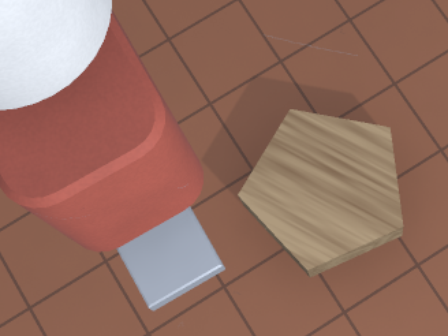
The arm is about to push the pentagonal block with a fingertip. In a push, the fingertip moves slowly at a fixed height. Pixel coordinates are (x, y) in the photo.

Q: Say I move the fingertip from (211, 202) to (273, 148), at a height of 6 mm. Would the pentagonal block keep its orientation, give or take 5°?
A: No.
